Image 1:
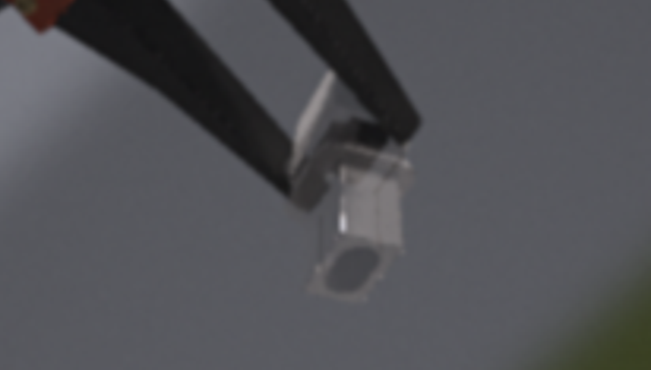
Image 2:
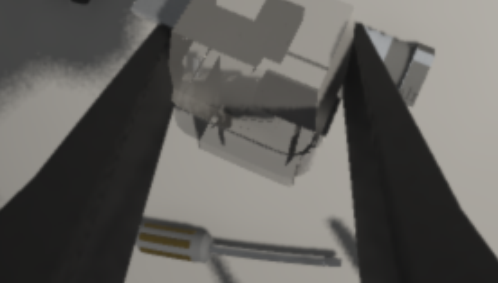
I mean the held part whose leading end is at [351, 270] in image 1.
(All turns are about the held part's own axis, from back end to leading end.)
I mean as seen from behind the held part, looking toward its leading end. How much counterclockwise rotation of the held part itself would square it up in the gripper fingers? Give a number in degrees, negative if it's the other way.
20
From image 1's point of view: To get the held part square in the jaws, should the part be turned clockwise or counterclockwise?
Clockwise
